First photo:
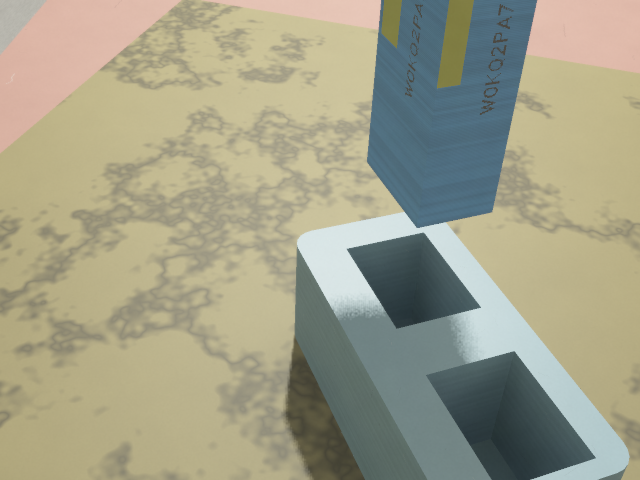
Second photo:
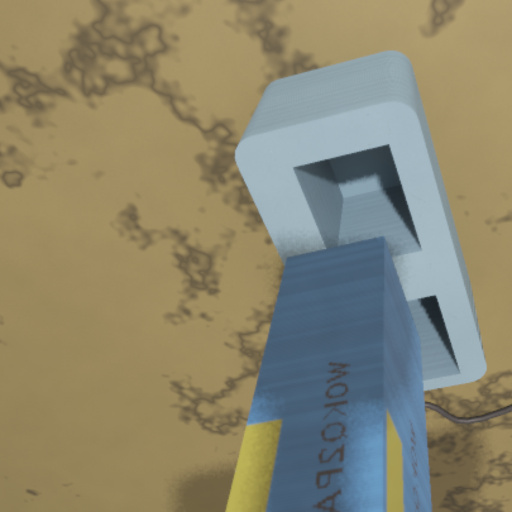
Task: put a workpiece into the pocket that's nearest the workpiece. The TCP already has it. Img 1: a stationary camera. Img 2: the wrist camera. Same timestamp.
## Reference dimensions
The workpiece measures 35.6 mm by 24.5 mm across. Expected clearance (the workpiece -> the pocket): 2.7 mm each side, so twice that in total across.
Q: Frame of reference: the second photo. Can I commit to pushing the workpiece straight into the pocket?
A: Yes. It's lined up and straight, so push it straight in.
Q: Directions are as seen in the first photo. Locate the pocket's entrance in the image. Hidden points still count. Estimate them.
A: [411, 277]
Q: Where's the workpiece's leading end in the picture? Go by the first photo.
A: [426, 188]
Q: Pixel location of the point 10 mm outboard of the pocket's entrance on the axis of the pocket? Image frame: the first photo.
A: [414, 253]
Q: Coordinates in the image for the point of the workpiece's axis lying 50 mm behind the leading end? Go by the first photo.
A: [449, 33]
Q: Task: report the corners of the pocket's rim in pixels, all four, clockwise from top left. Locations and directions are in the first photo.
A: [346, 248], [423, 232], [481, 307], [396, 328]
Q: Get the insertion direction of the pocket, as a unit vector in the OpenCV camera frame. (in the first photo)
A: [-0.04, 0.78, 0.62]
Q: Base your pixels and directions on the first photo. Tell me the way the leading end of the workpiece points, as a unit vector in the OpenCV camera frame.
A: [-0.04, 0.78, 0.62]
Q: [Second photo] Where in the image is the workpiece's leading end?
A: [356, 298]
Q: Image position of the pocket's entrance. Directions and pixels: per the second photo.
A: [360, 210]
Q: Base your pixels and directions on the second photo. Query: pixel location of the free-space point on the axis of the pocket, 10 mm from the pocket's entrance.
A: [358, 230]
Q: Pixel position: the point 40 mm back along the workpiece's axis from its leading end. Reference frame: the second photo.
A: [346, 449]
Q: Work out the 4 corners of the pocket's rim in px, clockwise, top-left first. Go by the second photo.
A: [292, 167], [389, 144], [422, 250], [334, 269]
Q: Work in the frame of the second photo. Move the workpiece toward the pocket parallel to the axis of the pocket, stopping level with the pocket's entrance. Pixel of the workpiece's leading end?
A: [362, 213]
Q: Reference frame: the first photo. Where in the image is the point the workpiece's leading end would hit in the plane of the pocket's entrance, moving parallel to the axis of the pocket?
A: [413, 279]
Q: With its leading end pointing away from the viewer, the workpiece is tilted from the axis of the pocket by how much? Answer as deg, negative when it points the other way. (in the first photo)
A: 0
